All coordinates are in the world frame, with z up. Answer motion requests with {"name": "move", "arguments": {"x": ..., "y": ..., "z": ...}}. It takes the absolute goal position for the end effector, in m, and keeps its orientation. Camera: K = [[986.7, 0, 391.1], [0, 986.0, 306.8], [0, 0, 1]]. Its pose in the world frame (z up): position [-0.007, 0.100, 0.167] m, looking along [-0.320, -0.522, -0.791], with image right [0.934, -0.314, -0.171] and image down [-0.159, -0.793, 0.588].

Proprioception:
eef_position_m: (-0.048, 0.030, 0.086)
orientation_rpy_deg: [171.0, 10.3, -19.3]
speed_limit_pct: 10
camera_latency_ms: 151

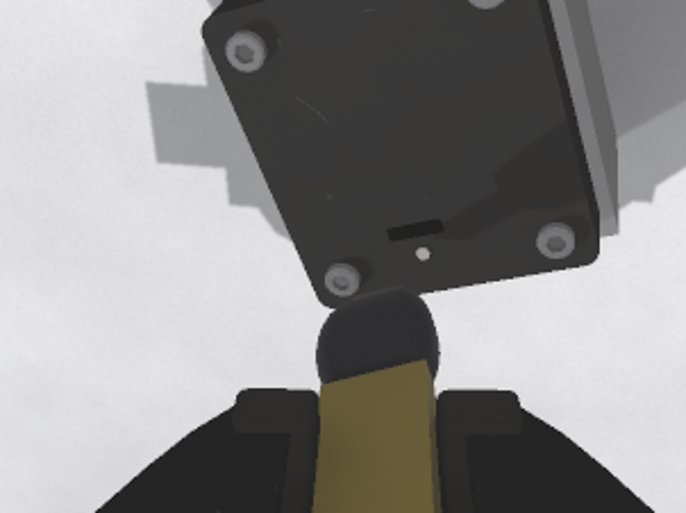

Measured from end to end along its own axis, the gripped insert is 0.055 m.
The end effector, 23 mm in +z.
{"name": "move", "arguments": {"x": -0.048, "y": 0.030, "z": 0.109}}
